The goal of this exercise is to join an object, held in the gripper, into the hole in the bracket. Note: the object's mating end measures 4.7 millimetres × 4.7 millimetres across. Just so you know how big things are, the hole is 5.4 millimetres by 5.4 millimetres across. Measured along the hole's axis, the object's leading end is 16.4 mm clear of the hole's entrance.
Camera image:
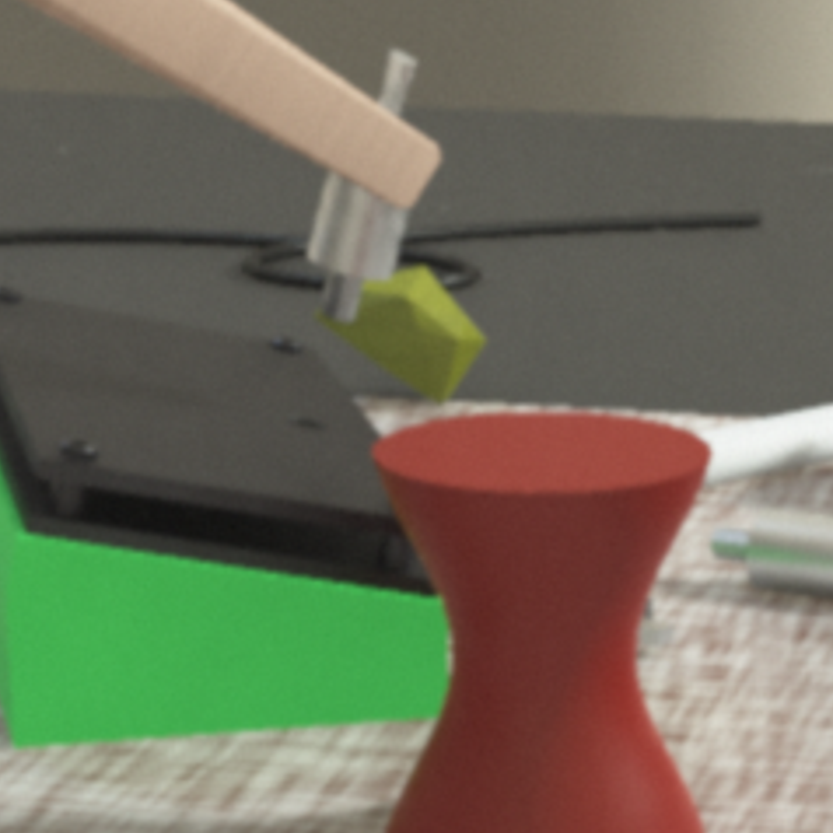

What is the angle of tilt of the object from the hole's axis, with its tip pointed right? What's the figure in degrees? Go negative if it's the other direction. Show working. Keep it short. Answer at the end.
Tip at (336, 316)
30 mm back along its center line: (387, 117)
If it were straight, that would be at (377, 112)
The difference has a component of 10.5 px right
At about 7.09 px/mm, that's 10.5 / 7.09 = 1.5 mm
Its back end leans asin(1.5 / 30) = 3° that way, so its tip points left
Answer: -3
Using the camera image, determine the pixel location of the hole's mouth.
(306, 423)
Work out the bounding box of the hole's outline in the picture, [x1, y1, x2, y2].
[287, 417, 325, 428]
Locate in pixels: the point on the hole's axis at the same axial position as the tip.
(328, 313)
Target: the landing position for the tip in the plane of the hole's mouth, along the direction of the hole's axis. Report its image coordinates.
(313, 425)
